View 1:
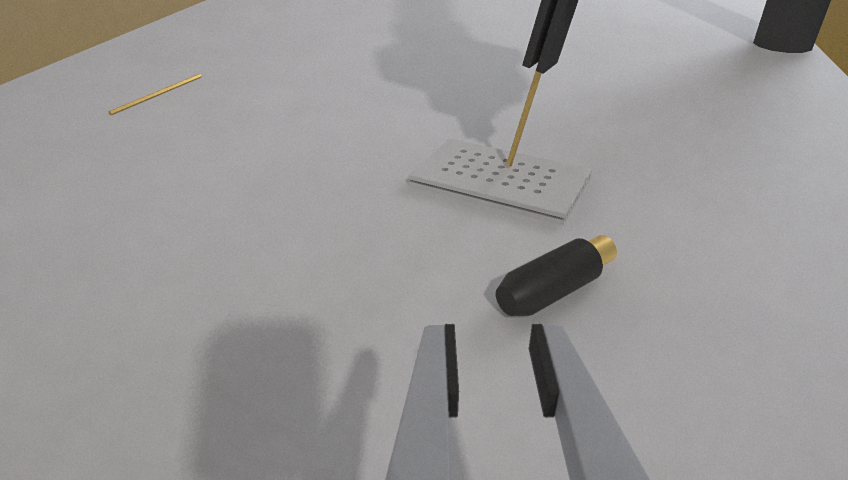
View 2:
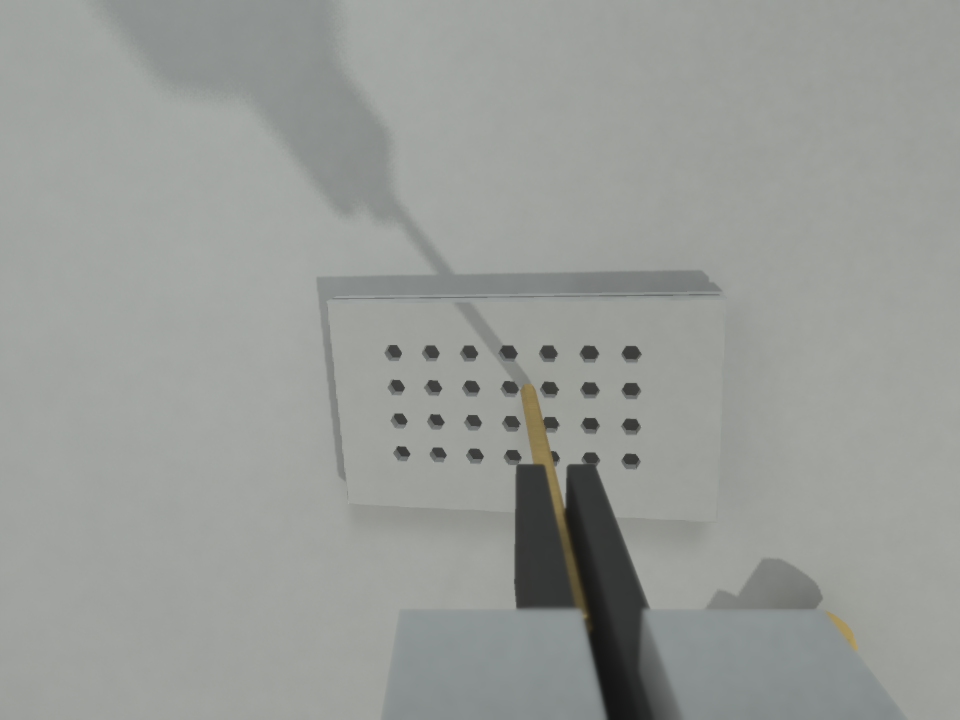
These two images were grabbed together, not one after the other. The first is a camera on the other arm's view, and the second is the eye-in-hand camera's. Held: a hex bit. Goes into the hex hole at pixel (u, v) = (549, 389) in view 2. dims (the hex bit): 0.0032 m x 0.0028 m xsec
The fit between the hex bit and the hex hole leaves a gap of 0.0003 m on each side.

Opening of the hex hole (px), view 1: (516, 170)
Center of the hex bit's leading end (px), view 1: (508, 165)
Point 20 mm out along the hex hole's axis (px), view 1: (519, 134)
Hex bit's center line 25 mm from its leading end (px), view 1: (522, 122)
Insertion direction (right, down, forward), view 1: [0.02, 0.81, 0.58]
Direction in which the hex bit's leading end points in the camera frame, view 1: [-0.17, 0.75, 0.64]
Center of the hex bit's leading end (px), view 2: (527, 390)
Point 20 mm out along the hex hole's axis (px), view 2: (536, 424)
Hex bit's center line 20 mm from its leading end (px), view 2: (535, 423)
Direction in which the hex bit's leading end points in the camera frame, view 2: [0.00, -0.26, 0.97]
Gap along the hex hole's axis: 1.7 mm
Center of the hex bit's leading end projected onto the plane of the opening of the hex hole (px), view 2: (528, 387)
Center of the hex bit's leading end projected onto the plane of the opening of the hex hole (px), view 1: (508, 168)
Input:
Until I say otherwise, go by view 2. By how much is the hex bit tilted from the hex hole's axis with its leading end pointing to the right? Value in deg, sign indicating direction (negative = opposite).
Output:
-11
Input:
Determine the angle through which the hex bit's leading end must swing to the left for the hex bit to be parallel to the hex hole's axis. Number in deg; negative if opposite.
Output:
-11
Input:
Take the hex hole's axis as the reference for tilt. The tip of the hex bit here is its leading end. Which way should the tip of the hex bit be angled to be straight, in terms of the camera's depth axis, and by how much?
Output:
Toward the camera, 5°
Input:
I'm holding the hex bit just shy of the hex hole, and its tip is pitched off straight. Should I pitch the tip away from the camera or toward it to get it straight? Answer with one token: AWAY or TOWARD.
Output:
TOWARD
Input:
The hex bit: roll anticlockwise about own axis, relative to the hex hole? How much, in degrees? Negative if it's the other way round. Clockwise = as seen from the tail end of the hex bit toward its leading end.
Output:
-3
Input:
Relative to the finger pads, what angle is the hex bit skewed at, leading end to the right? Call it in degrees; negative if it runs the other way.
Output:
0
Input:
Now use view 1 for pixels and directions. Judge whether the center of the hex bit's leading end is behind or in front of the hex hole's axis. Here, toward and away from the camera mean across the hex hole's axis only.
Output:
Behind
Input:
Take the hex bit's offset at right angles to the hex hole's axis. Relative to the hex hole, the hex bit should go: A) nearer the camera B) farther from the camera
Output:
A
